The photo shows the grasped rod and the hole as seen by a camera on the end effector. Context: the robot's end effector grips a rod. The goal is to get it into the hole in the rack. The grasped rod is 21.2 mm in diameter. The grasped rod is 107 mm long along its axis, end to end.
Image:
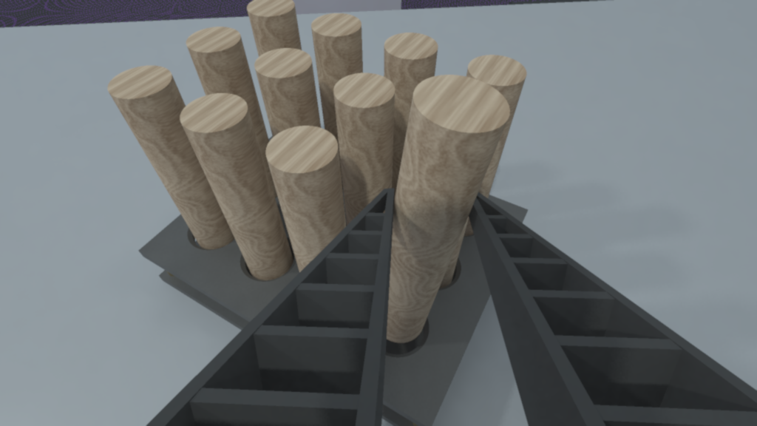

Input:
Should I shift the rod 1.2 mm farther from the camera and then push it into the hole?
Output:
Not yet. That move goes the wrong way. Swing the rod's top 5° left, pivoting on its lower end. Shift the rod 1.2 mm closer to the camera. Then push it straight in.
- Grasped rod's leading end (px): (399,318)
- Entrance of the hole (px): (397,325)
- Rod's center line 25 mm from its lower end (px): (407,289)
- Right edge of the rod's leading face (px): (423,322)
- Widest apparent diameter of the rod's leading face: 50 px
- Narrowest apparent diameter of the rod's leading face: 46 px
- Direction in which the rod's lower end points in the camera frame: [-0.09, 0.63, 0.77]
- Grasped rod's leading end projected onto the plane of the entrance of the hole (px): (398,323)
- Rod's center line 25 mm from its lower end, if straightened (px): (401,289)
